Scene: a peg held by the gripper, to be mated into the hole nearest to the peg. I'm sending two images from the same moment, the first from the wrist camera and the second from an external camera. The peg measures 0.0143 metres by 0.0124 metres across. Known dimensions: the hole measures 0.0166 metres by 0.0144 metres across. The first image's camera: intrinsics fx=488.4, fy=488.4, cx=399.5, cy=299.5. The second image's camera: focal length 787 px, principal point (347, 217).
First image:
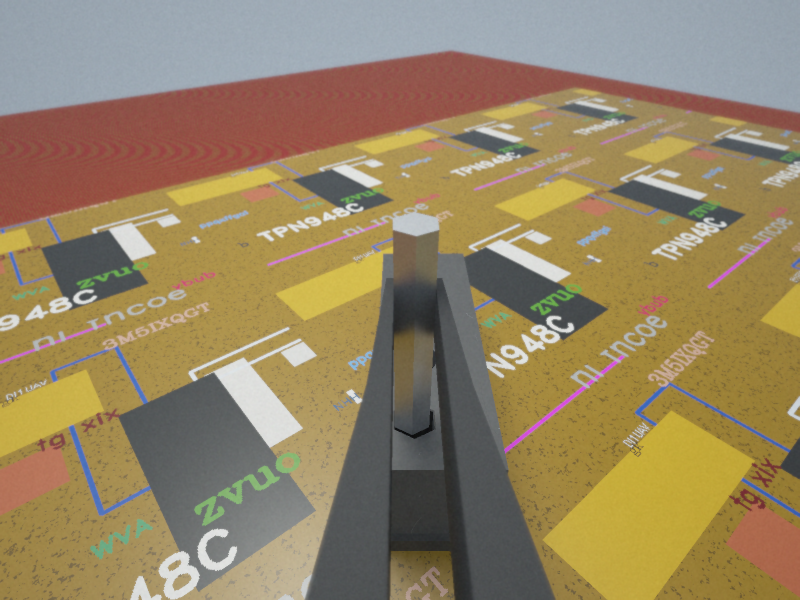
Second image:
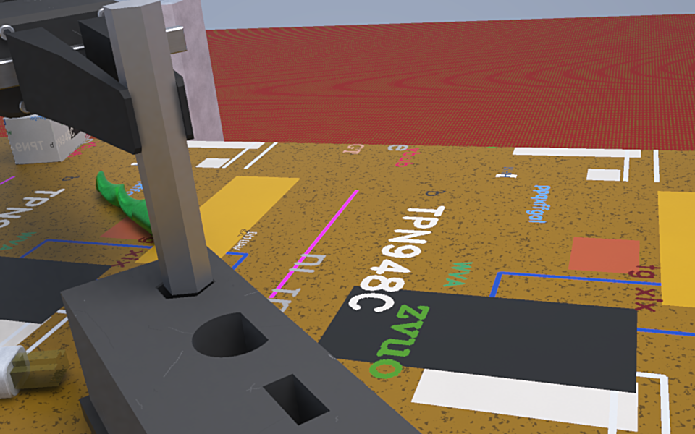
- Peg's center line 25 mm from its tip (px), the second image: (172, 203)
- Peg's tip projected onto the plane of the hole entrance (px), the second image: (188, 283)
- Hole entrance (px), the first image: (414, 419)
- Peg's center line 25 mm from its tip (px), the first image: (412, 369)
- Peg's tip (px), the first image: (411, 419)
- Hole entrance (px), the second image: (185, 284)
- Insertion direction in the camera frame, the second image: [0.10, 0.91, 0.41]
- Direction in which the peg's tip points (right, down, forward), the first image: [0.00, 0.82, 0.58]
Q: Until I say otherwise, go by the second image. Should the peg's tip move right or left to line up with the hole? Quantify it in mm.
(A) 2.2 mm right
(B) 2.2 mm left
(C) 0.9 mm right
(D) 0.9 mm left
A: D
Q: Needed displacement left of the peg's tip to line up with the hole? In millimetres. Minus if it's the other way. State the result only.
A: 0.9
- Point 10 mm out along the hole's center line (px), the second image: (178, 253)
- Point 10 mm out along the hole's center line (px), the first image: (414, 400)
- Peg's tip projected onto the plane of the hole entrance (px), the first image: (411, 419)
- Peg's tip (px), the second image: (188, 283)
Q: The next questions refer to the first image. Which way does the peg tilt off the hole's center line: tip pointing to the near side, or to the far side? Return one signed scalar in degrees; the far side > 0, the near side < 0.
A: -0.1
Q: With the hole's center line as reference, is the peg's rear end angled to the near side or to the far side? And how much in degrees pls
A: 0.1° to the far side
